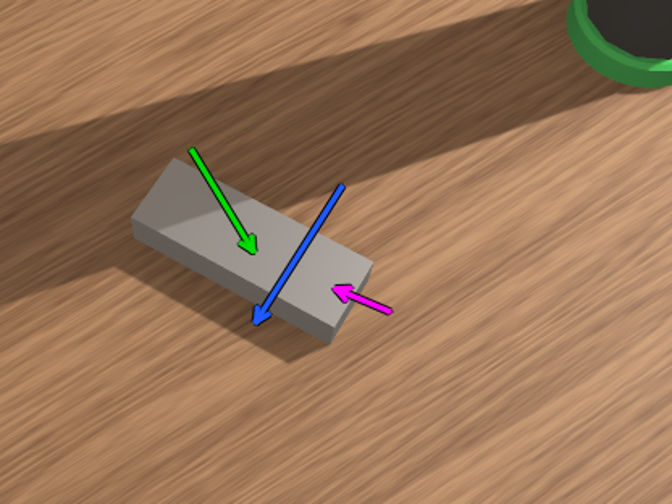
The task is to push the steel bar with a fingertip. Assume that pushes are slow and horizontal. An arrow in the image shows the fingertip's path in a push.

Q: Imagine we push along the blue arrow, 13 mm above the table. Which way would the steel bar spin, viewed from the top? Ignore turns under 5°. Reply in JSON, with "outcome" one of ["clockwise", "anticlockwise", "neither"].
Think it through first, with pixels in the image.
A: The push goes from (341, 186) to (256, 321).
In the image, it goes mostly down.
The center of mass is at (250, 249).
The push's line passes right of the center of mass.
Pushing down, right of the center of mass, turns it clockwise.
Answer: {"outcome": "clockwise"}
